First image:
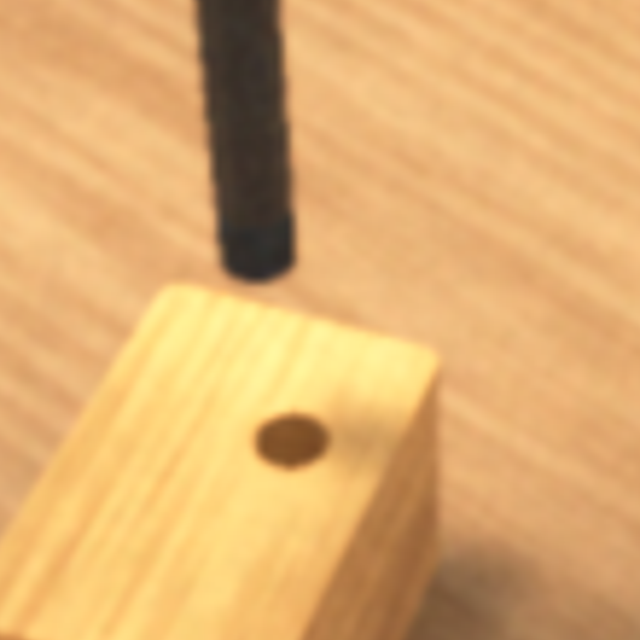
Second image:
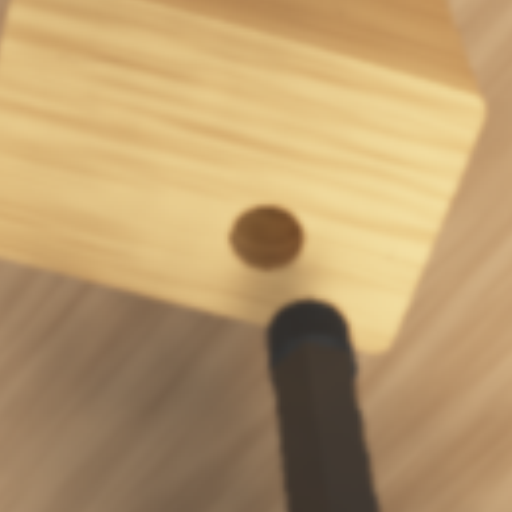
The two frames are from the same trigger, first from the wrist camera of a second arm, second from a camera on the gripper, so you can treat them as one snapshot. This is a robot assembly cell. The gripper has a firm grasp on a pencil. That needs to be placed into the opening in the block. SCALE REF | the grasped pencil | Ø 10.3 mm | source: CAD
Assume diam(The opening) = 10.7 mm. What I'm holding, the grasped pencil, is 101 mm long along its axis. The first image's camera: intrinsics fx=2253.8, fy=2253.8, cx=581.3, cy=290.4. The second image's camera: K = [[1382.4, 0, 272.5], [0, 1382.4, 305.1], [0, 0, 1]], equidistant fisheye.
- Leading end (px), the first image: (258, 264)
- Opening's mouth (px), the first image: (292, 440)
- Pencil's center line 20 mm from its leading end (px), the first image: (249, 143)
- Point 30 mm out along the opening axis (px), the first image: (279, 286)
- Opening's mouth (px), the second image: (266, 238)
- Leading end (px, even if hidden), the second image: (307, 330)
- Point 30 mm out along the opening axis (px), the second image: (266, 358)
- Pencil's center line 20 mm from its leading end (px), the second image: (322, 429)
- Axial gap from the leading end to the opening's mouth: 28.9 mm
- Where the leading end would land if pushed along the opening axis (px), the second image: (303, 217)
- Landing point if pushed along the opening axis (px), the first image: (271, 412)
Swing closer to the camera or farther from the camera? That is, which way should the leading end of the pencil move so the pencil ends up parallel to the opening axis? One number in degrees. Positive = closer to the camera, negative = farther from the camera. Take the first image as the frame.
-3.3
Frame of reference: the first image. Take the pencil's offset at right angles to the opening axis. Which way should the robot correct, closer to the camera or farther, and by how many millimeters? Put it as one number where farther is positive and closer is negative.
-5.5 mm
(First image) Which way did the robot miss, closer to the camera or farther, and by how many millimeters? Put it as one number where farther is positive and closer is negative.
+5.5 mm
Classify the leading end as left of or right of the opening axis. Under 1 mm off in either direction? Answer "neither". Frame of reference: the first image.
Left
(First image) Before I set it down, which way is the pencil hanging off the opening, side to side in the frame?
Left
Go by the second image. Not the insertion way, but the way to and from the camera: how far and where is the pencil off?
3.2 mm too close to the camera
